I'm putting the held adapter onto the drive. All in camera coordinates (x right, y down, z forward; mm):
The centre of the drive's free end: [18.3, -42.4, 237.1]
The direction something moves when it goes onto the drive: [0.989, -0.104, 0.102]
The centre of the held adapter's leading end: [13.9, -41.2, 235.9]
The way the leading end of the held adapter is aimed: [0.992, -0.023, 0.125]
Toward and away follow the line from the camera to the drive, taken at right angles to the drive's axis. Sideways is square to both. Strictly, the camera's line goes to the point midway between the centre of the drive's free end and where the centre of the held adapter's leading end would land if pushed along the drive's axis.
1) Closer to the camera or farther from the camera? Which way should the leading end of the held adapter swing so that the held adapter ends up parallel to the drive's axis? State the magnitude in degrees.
Closer, 1°

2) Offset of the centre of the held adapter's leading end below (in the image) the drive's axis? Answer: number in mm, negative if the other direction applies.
0.7

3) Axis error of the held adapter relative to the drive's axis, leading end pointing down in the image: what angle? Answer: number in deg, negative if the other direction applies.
5

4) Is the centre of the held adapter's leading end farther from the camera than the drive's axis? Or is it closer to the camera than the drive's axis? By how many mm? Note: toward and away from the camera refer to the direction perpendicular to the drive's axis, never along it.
Closer, 0.8 mm
